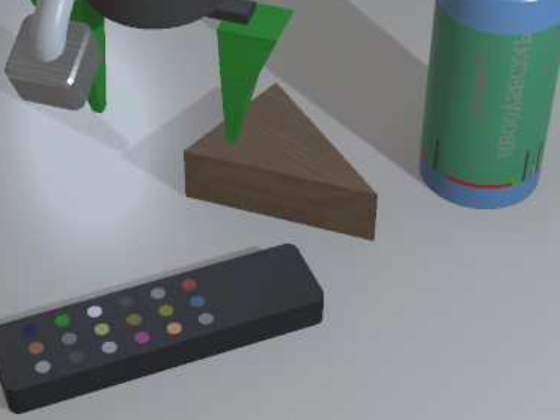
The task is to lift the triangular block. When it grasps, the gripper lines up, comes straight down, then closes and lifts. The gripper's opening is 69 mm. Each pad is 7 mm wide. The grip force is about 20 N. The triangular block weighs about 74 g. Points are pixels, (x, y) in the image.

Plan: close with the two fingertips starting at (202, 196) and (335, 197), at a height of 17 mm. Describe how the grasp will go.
A finger hits the triangular block on the way in.
